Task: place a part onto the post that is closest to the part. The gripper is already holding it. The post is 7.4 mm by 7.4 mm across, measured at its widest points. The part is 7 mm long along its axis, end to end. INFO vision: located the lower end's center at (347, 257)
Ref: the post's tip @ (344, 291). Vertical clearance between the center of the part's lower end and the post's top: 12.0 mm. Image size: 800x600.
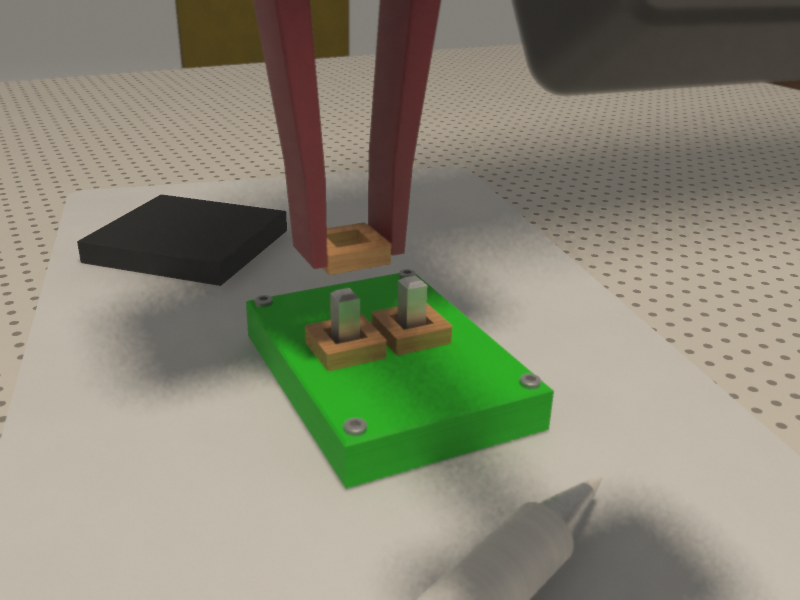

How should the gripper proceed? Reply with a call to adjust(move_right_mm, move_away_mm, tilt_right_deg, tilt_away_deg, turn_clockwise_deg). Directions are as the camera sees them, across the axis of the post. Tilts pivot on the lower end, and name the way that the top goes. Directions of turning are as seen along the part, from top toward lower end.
adjust(-1.0, -0.7, 0, 0, 0)

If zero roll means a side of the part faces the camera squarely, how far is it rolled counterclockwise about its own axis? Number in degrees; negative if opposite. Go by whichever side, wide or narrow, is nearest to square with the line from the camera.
22

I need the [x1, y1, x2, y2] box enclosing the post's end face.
[336, 288, 353, 295]

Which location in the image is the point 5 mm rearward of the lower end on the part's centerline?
(347, 243)

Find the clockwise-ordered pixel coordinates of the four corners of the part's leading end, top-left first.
(304, 250), (364, 240), (392, 264), (328, 275)

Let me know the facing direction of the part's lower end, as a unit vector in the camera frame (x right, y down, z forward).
[-0.01, 0.89, 0.46]

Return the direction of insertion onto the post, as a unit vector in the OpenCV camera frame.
[-0.02, 0.89, 0.45]

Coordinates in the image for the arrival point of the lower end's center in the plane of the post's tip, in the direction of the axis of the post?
(348, 290)
